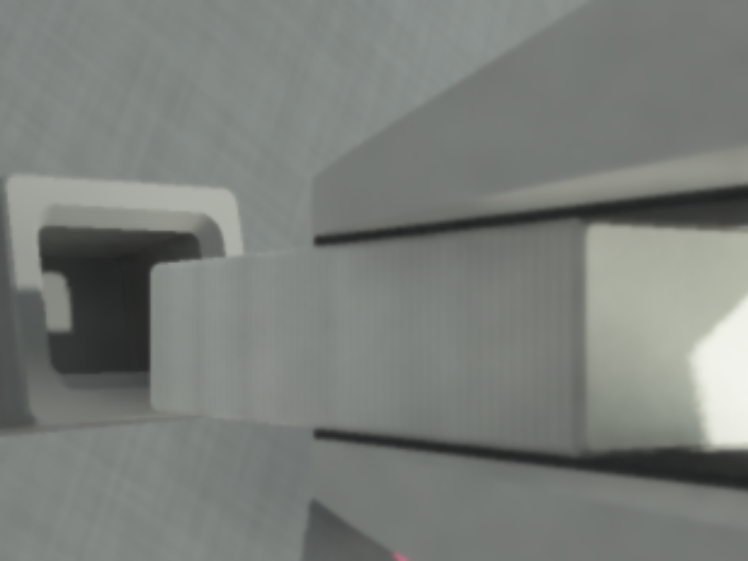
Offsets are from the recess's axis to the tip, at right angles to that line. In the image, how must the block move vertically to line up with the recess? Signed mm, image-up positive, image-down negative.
+6 mm
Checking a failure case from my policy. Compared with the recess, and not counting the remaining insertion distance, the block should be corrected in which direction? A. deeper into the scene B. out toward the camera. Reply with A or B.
B
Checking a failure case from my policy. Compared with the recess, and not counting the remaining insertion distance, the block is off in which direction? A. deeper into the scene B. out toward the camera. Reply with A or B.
A
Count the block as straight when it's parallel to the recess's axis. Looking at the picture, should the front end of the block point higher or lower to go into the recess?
lower
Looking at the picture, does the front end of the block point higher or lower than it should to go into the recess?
higher
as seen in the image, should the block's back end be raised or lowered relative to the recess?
it should be raised.
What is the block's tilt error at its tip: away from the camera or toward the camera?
The tip is off by 6.7° away from the camera.
